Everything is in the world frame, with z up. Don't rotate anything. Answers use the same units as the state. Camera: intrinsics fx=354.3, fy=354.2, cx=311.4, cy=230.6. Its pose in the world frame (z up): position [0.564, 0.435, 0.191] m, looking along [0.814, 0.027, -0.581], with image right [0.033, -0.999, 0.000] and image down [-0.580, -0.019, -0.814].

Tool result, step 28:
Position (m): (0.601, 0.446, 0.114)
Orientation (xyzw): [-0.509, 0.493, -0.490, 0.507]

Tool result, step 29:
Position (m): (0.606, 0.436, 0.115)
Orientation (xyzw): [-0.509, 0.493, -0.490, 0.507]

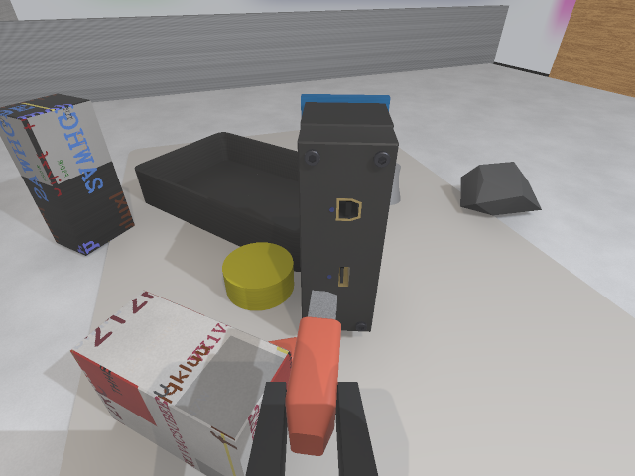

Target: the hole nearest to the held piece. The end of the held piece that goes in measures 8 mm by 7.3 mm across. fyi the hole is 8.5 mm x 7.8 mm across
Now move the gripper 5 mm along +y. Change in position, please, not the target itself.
(0.000, 0.005, 0.000)
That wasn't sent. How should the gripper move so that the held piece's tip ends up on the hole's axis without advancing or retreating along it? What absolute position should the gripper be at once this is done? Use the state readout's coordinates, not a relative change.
(0.606, 0.428, 0.115)
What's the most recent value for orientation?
[-0.509, 0.493, -0.490, 0.507]
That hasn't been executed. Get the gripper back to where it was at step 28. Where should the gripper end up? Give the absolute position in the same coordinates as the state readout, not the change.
(0.601, 0.446, 0.114)
